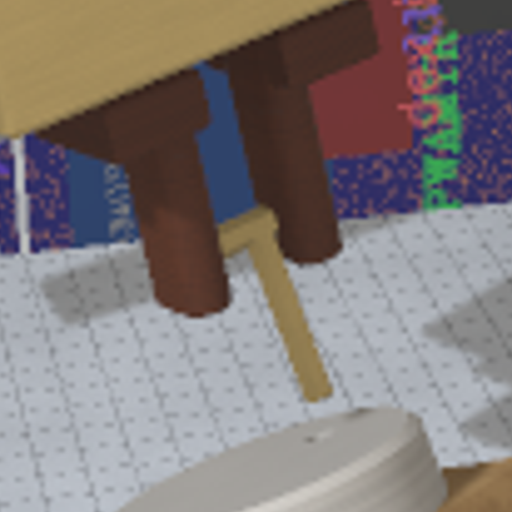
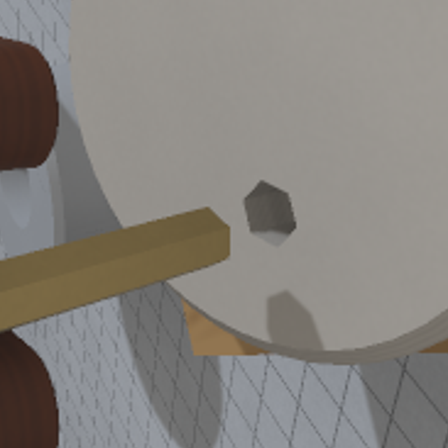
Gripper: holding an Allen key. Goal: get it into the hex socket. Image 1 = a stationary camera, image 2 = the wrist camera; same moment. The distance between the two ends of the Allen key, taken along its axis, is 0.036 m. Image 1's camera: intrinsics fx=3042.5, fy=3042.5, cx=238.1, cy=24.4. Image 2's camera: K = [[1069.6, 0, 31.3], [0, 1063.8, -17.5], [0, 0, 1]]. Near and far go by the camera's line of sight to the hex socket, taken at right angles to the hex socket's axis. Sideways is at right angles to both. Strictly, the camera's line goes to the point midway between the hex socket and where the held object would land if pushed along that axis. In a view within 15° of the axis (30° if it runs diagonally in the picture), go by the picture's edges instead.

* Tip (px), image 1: (320,398)
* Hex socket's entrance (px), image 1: (321,435)
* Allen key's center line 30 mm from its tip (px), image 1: (261,243)
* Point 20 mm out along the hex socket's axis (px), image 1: (282,332)
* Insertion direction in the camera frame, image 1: [0.35, 0.93, 0.06]
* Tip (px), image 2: (210,236)
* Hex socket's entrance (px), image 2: (269,213)
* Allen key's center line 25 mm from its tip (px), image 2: (17,291)
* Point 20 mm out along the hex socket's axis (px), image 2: (131,252)
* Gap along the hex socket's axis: 6.7 mm
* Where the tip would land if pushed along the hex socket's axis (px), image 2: (252,224)
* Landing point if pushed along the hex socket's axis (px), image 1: (333,432)
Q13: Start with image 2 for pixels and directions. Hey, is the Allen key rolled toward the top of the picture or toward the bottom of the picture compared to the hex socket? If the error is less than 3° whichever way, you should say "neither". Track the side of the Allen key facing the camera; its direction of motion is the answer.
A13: Down
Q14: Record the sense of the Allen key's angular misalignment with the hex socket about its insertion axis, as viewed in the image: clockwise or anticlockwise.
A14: clockwise
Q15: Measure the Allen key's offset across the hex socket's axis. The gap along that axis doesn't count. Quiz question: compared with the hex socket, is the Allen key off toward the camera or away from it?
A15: Away from it
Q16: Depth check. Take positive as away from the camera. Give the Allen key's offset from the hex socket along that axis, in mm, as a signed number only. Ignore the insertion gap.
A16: +2.5
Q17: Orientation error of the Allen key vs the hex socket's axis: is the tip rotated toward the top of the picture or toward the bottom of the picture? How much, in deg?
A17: 0.0°
